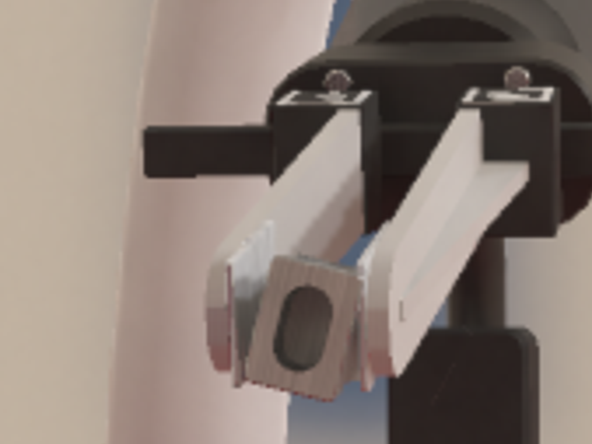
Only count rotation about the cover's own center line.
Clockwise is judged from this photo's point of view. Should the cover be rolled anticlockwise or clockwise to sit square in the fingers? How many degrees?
13° anticlockwise
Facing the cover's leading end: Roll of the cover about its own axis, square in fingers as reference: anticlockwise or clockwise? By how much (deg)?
13° clockwise
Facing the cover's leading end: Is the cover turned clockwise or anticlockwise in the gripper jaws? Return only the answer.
clockwise
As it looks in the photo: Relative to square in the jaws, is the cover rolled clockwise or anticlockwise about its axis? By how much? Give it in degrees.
13° clockwise
